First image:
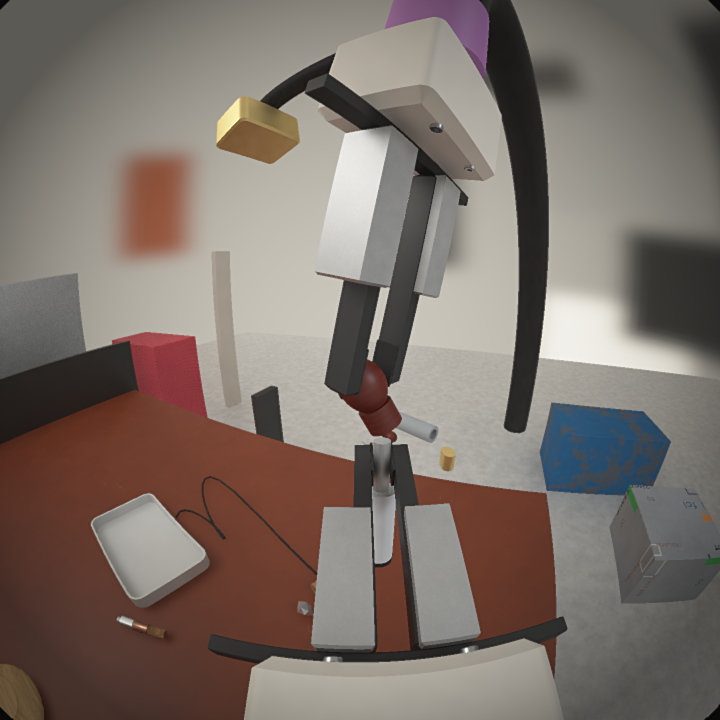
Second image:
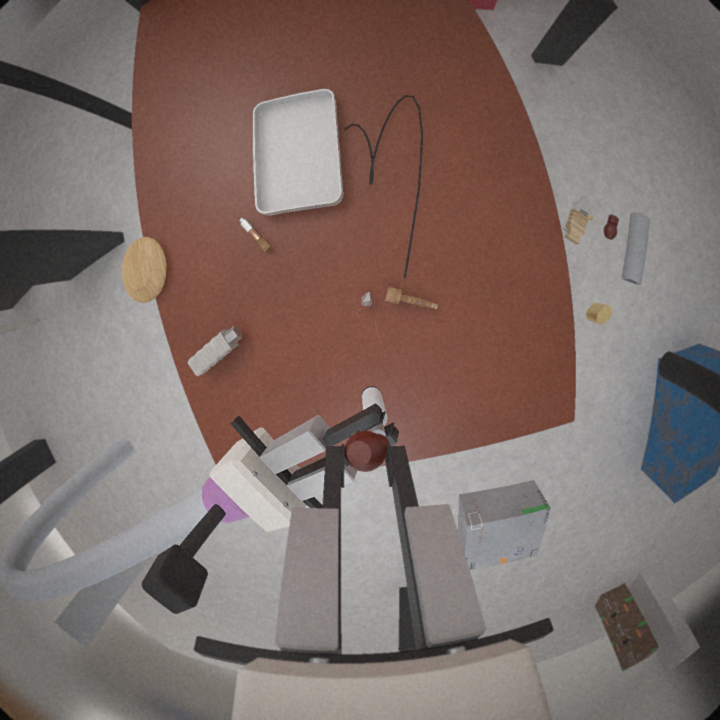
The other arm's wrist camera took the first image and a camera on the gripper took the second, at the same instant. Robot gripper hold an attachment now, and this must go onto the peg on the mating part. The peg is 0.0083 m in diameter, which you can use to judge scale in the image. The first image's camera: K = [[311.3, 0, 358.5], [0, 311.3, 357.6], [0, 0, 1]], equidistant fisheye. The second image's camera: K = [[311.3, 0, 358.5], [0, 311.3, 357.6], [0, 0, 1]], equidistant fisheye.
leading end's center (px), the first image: [386, 426]
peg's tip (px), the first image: [382, 440]
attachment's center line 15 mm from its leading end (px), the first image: [370, 398]
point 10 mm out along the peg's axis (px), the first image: [382, 420]
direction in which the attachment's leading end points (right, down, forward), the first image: [0.49, 0.86, 0.16]
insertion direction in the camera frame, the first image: [0.00, 0.99, 0.14]
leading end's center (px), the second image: [376, 447]
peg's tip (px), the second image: [378, 435]
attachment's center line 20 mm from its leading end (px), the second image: [366, 450]
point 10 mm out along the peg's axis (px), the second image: [379, 443]
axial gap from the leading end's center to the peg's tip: 9 mm
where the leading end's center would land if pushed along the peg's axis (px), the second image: [375, 440]
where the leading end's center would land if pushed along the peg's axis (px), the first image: [385, 443]

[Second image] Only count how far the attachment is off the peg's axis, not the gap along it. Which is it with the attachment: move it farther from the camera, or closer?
Move it closer to the camera, 3 mm.

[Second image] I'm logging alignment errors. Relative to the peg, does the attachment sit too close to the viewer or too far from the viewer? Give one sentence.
It sits too far from the viewer.

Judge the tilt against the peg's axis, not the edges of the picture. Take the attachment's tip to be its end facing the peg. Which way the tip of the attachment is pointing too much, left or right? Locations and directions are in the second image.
It points too much to the right.

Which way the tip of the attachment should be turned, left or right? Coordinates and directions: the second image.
It should be turned to the left.

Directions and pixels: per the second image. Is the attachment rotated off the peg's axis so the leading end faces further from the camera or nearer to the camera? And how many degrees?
25° further

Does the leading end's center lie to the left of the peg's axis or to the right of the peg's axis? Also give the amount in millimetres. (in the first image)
2 mm right
